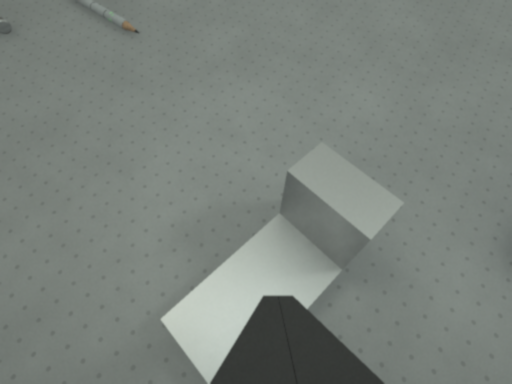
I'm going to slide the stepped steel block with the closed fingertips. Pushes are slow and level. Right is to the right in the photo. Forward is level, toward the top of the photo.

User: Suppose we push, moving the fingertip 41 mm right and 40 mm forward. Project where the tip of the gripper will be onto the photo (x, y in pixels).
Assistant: [364, 211]

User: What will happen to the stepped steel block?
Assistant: It slides, and turns counterclockwise by about 20° (seen from above).
